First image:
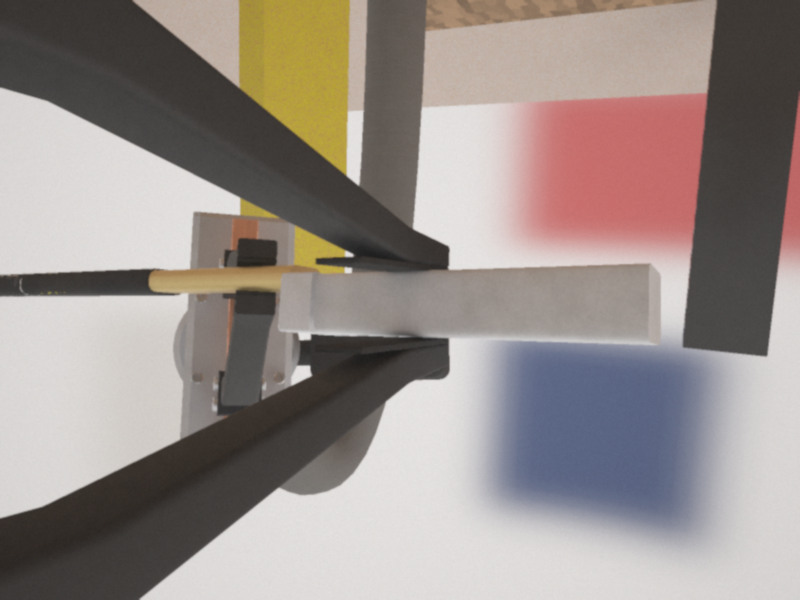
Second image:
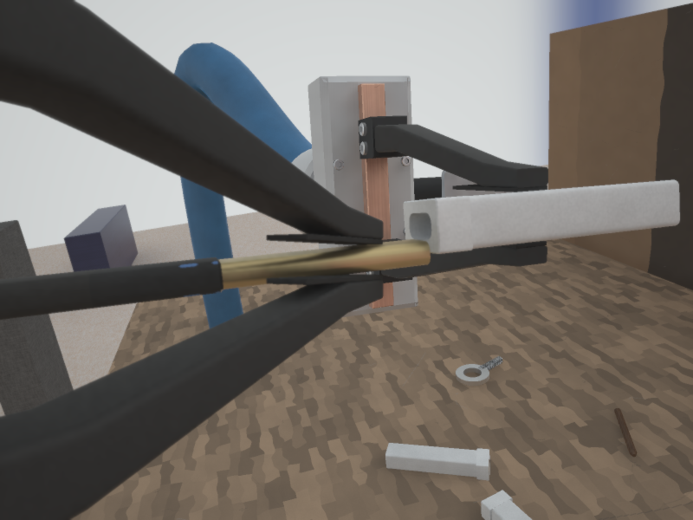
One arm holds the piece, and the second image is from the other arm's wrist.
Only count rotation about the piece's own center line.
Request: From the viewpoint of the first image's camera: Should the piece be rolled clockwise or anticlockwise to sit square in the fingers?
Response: anticlockwise
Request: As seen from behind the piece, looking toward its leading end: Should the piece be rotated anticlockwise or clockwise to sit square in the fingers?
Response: anticlockwise
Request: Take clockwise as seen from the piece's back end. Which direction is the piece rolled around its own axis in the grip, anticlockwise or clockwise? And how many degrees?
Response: 5° clockwise
